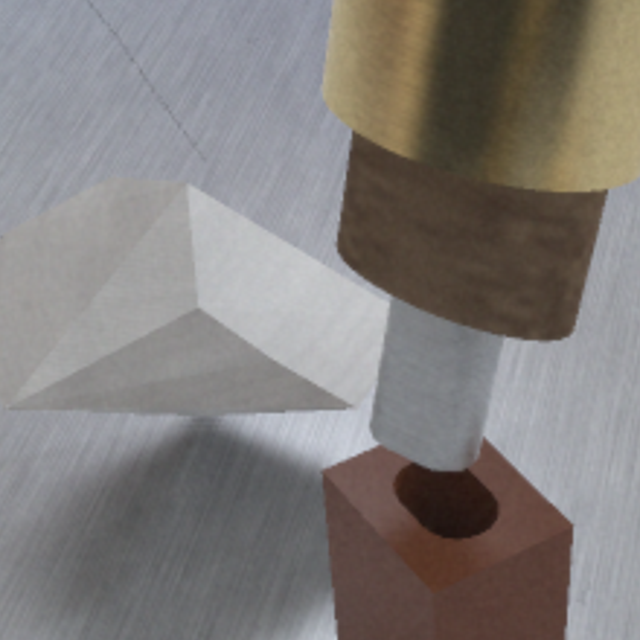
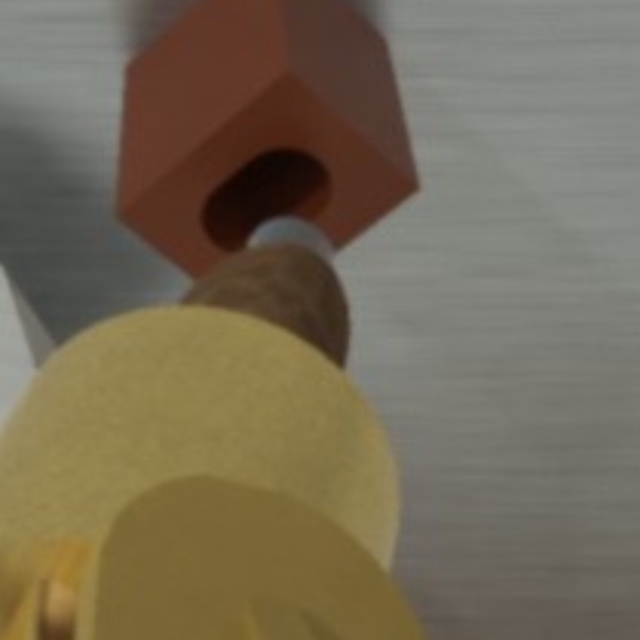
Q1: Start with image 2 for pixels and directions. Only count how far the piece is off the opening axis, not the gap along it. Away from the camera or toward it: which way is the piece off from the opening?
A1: away
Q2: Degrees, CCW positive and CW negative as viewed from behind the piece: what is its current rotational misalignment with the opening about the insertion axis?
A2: 22.9°
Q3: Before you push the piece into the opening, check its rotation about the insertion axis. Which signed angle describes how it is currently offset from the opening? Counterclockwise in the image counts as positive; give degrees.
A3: +22.9°
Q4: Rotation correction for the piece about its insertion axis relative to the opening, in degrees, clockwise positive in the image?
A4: +22.9
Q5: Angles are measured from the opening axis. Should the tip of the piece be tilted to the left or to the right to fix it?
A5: The tip should be tilted to the left.
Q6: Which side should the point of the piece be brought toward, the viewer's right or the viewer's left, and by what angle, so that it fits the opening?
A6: The viewer's left, 12.5°
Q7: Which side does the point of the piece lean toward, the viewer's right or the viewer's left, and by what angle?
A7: The viewer's right, 12.5°
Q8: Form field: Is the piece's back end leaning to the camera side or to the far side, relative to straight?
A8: The back end leans 9.4° to the camera side.
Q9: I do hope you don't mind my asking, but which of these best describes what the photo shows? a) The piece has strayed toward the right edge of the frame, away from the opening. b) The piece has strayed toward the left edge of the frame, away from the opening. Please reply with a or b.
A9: a
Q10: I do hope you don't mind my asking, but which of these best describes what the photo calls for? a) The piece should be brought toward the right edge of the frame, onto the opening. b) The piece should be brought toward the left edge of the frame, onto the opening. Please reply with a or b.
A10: b
